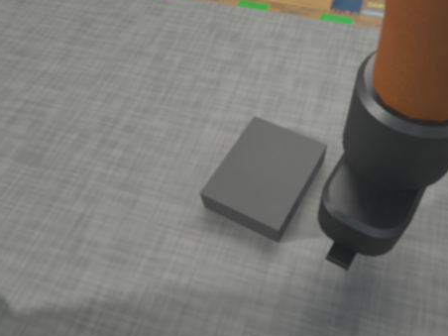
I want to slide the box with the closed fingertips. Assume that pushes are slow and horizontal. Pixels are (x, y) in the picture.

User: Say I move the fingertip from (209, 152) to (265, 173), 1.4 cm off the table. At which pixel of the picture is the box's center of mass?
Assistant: (265, 176)

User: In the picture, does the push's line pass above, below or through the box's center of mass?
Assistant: Through it

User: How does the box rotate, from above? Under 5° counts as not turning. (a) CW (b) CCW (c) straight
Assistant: c
